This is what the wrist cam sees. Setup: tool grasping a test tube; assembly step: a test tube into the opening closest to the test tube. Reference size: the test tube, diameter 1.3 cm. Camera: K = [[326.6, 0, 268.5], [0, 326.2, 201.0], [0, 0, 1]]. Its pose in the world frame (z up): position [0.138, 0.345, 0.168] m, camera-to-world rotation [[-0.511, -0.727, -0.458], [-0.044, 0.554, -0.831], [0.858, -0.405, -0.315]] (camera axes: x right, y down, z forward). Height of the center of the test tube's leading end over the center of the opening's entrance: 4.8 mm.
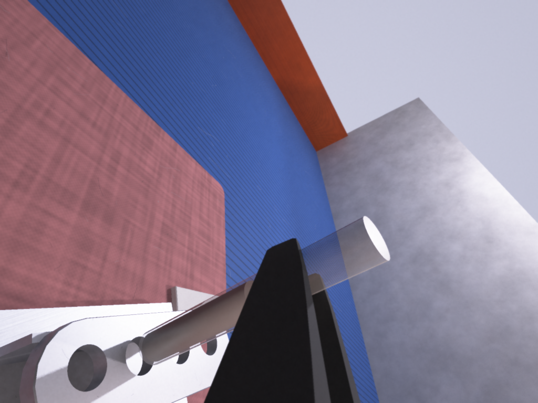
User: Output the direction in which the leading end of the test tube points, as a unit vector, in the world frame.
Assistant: [-0.16, -0.04, -0.99]
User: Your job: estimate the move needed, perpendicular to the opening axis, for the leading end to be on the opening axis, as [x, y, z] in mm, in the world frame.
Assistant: [0.3, 2.0, 0.0]
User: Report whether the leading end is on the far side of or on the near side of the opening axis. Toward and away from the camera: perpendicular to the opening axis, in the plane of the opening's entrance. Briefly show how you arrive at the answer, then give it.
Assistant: Leading end at (152, 347), opening at (140, 355)
Gap along the axis ≈ 4.8 mm
Pushed straight in, it lands at (143, 351)
Its miss has a component of 3.2 px to the far side
Scale that way ≈ 2.05 px/mm
Offset = 3.2 / 2.05 = 1.6 mm
Final answer: far side
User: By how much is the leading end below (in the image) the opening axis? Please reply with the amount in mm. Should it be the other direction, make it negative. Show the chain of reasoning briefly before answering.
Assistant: Leading end at (152, 347), opening at (140, 355)
Gap along the axis ≈ 4.8 mm
Pushed straight in, it lands at (143, 351)
Its miss has a component of 3.5 px toward the top of the picture
Scale that way ≈ 2.72 px/mm
Offset = 3.5 / 2.72 = 1.3 mm
Final answer: -1.3
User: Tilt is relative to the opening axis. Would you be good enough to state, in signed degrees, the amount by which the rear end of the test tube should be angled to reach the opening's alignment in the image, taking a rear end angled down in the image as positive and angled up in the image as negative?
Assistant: +4°
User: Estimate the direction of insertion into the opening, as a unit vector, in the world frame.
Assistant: [0.00, 0.00, -1.00]
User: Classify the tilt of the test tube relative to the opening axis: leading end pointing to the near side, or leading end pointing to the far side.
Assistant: far side
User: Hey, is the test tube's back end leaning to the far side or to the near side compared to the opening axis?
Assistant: near side
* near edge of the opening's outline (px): (126, 360)
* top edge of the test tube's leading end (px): (148, 332)
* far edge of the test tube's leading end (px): (164, 343)
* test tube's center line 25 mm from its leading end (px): (195, 326)
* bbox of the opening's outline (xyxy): [125, 336, 154, 375]
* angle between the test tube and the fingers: 87°
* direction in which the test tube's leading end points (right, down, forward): [-0.76, 0.49, 0.42]
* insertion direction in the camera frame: [-0.86, 0.40, 0.31]
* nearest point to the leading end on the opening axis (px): (149, 352)
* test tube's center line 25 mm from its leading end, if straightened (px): (203, 329)
